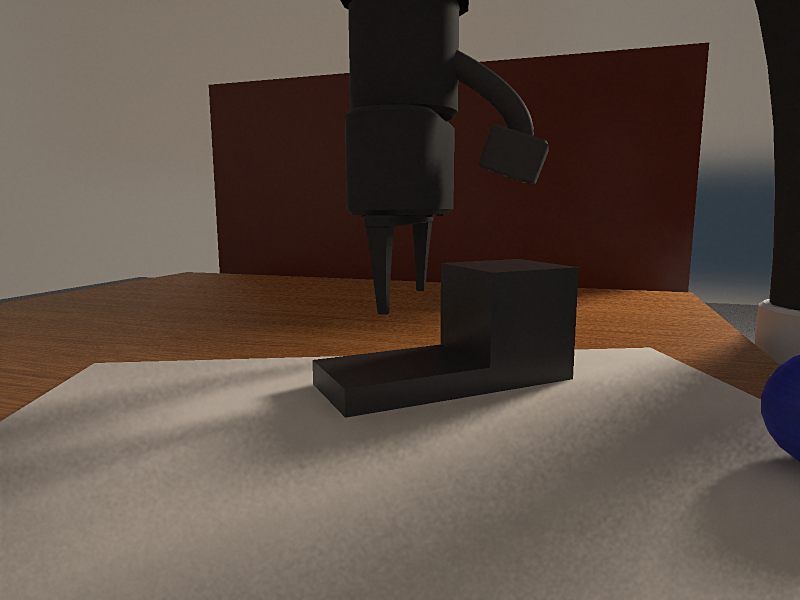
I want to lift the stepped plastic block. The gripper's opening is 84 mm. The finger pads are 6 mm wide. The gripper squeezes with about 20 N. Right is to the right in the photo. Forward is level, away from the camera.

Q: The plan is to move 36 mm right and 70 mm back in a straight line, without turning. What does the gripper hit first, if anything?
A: The stepped plastic block
